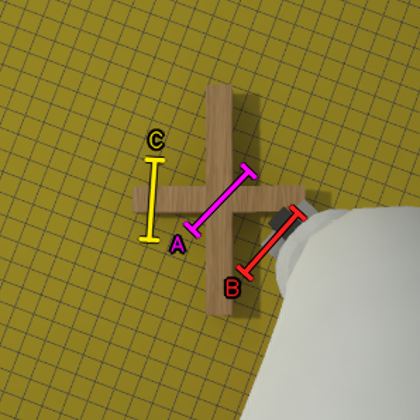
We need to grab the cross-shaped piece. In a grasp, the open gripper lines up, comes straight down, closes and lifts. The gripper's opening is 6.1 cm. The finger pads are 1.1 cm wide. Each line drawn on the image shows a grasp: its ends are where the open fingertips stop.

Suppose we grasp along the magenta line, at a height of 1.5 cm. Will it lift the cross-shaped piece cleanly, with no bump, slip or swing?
Yes
